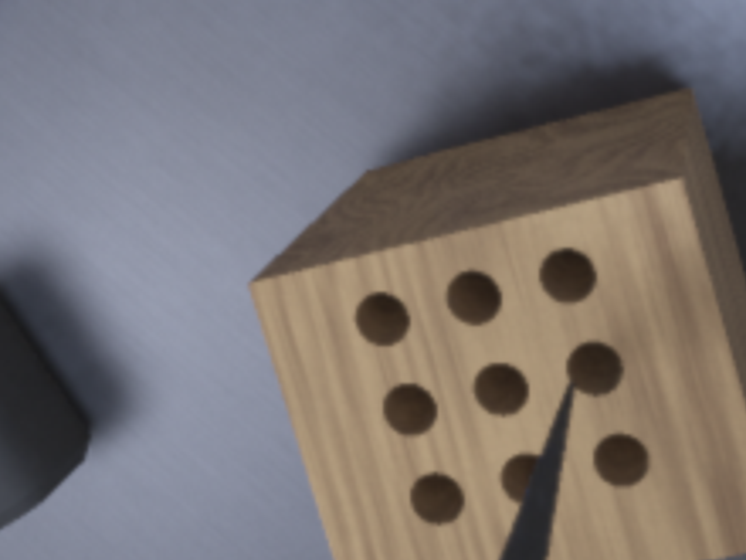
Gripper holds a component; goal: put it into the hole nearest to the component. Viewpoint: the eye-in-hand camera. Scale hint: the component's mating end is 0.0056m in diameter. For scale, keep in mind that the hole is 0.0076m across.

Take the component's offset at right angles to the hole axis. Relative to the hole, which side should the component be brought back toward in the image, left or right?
Right
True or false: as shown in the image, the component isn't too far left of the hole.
False
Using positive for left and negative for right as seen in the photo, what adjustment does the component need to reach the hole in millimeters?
-2.4 mm
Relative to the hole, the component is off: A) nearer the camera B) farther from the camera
B
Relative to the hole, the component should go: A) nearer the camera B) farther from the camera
A
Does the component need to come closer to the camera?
Yes.
